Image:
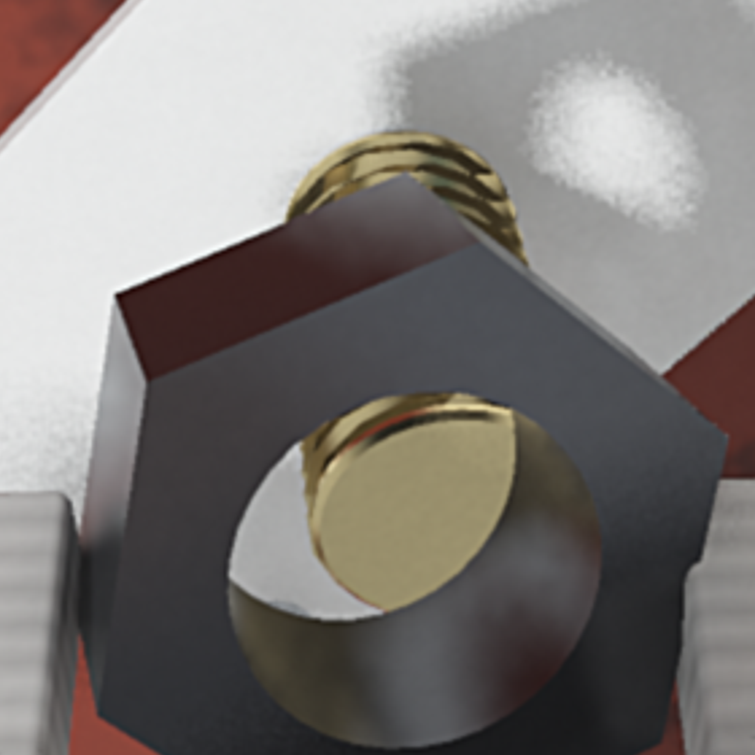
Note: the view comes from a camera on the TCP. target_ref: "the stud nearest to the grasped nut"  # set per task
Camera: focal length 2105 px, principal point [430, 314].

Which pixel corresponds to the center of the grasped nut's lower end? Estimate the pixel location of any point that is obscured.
[353, 464]
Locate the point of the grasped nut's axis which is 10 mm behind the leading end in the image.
[400, 542]
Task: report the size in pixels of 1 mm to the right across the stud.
18.2
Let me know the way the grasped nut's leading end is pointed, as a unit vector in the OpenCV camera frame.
[-0.24, -0.28, 0.93]
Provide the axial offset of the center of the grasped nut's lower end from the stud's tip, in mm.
7.6 mm
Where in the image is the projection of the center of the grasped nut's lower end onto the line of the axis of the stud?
[468, 619]
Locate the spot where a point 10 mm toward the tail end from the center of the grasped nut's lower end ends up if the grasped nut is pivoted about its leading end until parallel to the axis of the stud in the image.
[372, 606]
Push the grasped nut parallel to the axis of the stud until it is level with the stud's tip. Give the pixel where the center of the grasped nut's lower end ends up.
[341, 369]
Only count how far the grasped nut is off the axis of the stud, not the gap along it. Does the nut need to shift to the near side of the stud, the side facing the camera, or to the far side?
far
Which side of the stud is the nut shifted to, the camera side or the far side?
The camera side, 11.7 mm.
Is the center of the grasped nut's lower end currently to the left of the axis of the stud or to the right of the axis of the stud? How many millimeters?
Left, 4.5 mm
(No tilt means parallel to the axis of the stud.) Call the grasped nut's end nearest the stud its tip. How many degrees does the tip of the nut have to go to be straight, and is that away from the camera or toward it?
18°, toward the camera
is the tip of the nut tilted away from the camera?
yes
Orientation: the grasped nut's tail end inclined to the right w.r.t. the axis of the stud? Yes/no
Yes
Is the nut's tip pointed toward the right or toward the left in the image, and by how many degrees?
Toward the left, 10°
